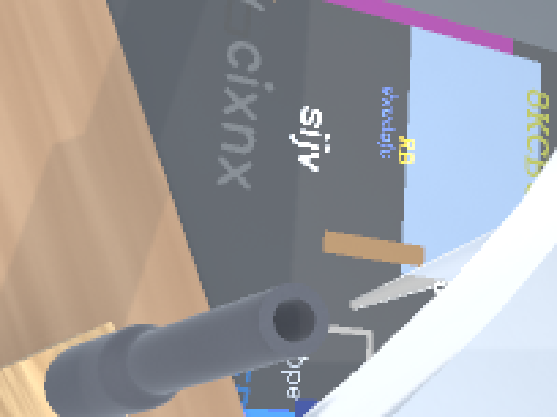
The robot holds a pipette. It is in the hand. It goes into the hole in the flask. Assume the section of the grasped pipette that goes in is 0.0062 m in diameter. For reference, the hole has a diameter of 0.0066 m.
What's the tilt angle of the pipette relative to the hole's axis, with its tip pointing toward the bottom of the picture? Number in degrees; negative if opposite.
+2
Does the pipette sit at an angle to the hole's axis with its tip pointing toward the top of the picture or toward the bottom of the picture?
down
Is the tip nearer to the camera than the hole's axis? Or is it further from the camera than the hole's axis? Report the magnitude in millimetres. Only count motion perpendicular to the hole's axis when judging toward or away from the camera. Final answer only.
further, 0.6 mm
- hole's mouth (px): (294, 319)
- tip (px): (354, 304)
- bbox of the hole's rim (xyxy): [273, 297, 315, 342]
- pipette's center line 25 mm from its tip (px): (455, 266)
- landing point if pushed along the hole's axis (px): (299, 321)
